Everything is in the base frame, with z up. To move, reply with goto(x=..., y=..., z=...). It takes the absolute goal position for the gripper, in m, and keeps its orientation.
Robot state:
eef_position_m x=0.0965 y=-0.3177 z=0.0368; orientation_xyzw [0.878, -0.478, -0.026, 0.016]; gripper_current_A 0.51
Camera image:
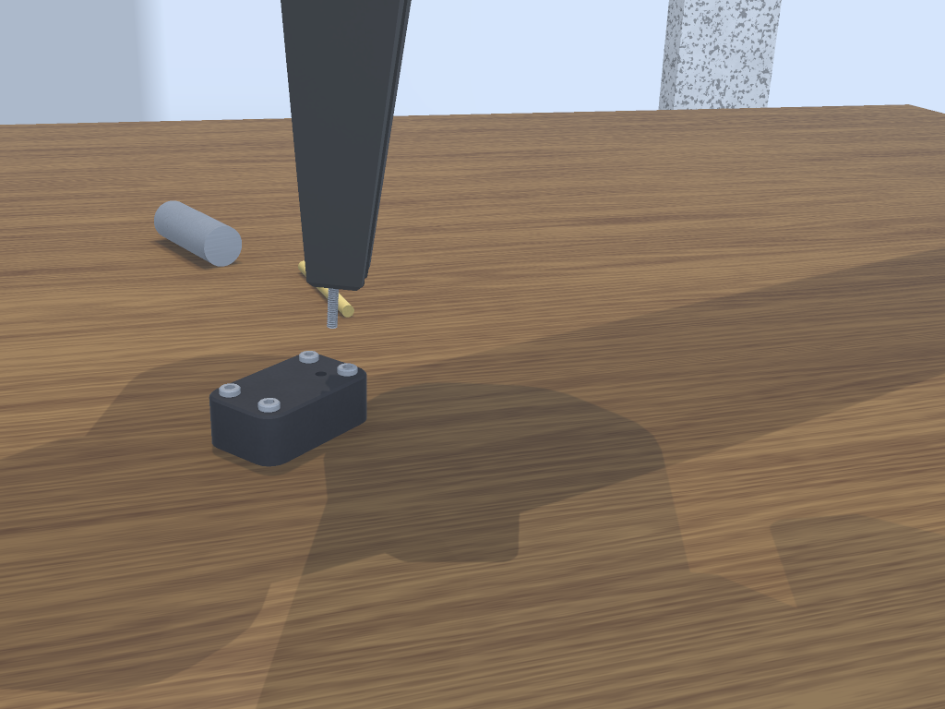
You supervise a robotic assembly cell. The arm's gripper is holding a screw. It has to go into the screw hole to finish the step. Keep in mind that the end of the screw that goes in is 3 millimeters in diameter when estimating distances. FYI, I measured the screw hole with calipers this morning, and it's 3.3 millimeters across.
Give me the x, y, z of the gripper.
x=0.0965 y=-0.3177 z=0.0368

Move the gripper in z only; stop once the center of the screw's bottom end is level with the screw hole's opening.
goto(x=0.0965, y=-0.3177, z=0.0226)

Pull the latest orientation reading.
[0.878, -0.478, -0.026, 0.016]

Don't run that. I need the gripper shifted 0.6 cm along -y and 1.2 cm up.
goto(x=0.0965, y=-0.3237, z=0.0488)
